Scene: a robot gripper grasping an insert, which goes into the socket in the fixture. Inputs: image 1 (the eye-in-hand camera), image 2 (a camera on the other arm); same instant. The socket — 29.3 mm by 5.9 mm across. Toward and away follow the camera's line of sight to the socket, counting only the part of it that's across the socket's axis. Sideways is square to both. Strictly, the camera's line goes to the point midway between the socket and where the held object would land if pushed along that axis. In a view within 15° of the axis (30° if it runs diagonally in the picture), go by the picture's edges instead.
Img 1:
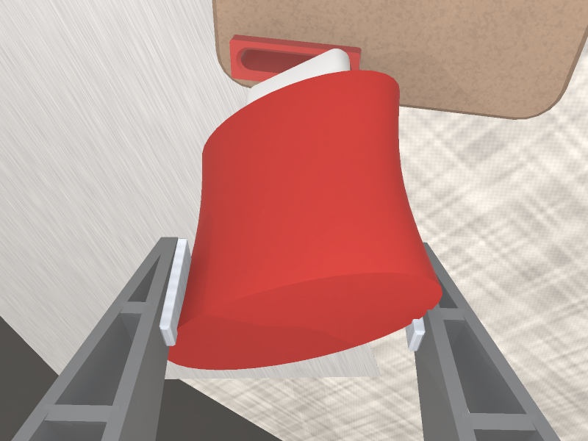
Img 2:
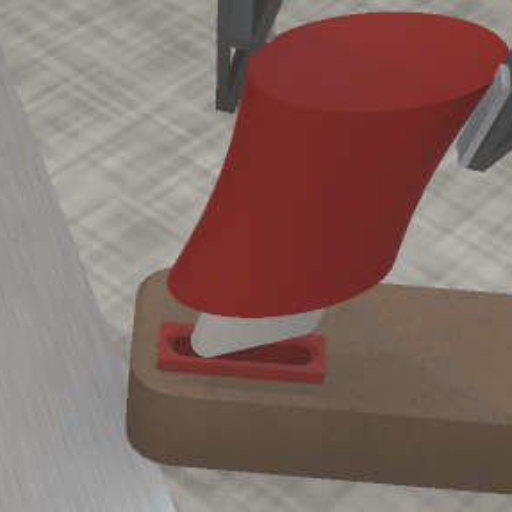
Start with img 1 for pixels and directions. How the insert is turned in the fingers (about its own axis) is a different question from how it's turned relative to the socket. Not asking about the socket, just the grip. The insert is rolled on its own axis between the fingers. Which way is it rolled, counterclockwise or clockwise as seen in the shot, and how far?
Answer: Counterclockwise, 29°
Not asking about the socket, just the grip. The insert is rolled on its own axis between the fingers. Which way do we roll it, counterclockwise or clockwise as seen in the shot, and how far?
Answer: Clockwise, 29°
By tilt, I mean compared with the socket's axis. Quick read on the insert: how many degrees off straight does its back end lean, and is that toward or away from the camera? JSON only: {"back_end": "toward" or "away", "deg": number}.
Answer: {"back_end": "away", "deg": 2}
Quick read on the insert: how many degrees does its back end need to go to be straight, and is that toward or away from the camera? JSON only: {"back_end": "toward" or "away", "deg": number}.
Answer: {"back_end": "toward", "deg": 2}
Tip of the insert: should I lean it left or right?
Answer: Right.
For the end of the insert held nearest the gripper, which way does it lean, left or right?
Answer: right
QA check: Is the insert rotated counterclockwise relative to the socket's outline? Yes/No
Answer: Yes
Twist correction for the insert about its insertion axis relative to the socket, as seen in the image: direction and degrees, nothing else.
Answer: clockwise 29°
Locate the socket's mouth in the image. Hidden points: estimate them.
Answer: (293, 66)
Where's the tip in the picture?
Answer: (296, 76)
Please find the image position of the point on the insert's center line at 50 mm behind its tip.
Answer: (293, 218)
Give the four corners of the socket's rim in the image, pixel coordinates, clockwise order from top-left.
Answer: (240, 49), (348, 61), (346, 82), (241, 70)
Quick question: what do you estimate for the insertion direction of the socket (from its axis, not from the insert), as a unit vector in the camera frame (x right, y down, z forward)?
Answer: [0.19, -0.65, 0.74]
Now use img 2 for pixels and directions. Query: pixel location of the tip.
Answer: (252, 335)
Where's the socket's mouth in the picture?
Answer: (242, 347)
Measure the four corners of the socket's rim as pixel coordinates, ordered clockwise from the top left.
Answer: (173, 331), (311, 343), (312, 363), (171, 351)
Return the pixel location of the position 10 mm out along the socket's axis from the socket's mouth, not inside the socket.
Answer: (247, 312)
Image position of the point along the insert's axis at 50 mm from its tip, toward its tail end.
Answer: (334, 163)
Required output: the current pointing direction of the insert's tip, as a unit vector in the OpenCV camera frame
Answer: [-0.23, 0.56, 0.80]
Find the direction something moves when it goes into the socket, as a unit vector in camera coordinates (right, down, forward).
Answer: [-0.06, 0.67, 0.74]
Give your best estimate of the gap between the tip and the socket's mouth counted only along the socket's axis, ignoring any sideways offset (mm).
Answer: 4.2 mm
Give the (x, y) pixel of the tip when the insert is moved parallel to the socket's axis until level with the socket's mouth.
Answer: (250, 350)
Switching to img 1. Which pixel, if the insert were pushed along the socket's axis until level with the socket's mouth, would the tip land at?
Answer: (299, 69)
